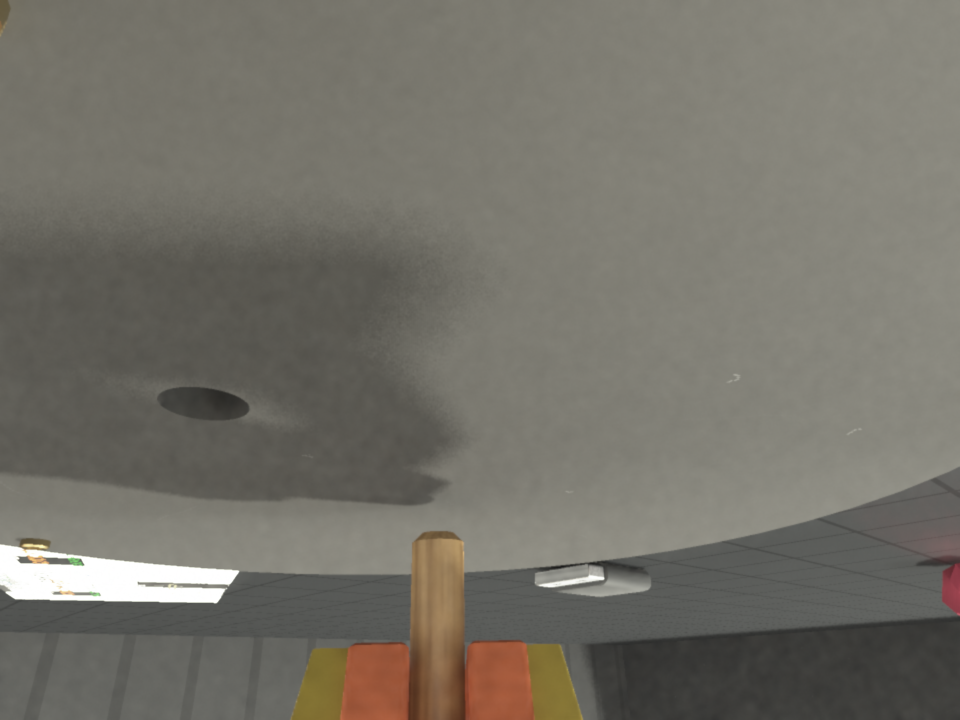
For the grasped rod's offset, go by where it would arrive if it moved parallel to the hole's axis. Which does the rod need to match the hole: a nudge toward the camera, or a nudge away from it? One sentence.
It needs a nudge toward the camera.
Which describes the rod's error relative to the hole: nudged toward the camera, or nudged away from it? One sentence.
It's nudged away from the camera.
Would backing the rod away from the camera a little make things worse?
Yes
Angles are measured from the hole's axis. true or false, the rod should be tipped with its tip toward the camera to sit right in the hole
false
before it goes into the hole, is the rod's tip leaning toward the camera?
yes
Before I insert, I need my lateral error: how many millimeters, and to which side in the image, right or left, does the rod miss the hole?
24 mm, right
